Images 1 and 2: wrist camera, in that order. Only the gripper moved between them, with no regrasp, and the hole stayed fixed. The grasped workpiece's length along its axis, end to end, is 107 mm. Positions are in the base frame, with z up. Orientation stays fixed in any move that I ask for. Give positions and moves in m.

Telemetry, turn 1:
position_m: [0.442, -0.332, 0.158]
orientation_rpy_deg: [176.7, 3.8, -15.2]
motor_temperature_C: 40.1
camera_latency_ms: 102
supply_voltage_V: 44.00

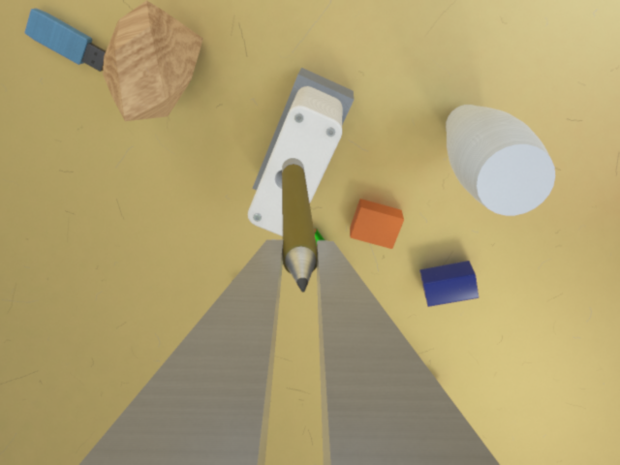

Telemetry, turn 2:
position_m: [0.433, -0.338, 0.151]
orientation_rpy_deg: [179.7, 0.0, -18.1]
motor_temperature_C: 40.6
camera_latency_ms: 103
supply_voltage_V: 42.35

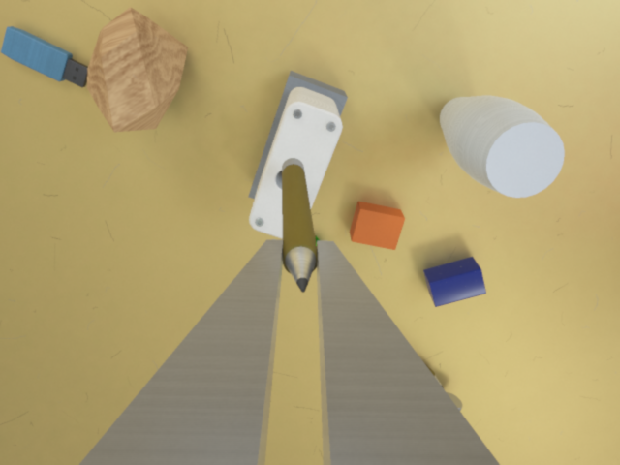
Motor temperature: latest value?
40.6 C
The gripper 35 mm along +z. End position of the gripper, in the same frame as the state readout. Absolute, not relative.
[0.433, -0.338, 0.186]
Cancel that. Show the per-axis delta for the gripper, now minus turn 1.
[-0.009, -0.006, -0.007]
